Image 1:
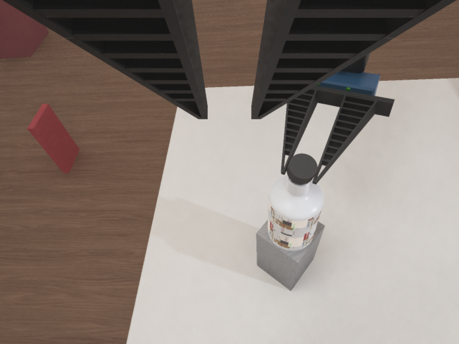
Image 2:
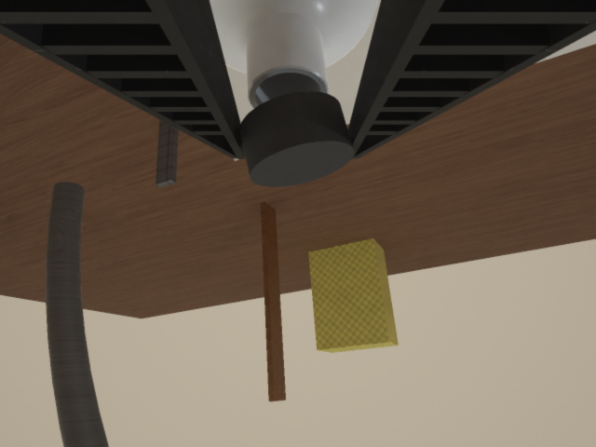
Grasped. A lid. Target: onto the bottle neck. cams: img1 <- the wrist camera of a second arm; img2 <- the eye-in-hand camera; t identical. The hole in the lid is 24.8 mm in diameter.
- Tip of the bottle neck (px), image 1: [299, 177]
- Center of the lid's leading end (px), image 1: [300, 171]
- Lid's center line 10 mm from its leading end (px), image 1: [302, 167]
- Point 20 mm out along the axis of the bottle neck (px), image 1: [301, 166]
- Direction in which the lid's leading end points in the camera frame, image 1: [0.00, 0.43, 0.90]
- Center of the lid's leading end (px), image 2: [290, 120]
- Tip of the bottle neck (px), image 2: [288, 96]
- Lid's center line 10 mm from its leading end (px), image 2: [298, 152]
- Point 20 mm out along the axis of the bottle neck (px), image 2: [292, 154]
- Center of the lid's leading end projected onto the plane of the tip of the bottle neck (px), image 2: [288, 94]
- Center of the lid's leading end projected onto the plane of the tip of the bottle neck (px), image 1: [299, 177]
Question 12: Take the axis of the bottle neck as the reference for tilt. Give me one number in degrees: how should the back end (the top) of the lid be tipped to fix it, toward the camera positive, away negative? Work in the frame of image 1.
-11°
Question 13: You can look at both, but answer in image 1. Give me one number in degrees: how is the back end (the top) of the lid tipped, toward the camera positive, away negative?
+11°
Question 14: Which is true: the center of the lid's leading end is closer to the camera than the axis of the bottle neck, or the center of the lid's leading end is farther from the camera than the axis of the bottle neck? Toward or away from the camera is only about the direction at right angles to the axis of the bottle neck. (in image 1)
Farther
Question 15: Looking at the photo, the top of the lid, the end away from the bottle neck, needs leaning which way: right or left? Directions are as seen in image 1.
left
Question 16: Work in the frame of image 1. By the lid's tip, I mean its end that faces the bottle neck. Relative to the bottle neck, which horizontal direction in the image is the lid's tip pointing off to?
Left
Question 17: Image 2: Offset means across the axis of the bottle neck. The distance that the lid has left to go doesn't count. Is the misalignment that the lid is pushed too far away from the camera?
No
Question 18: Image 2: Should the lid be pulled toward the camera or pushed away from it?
pushed
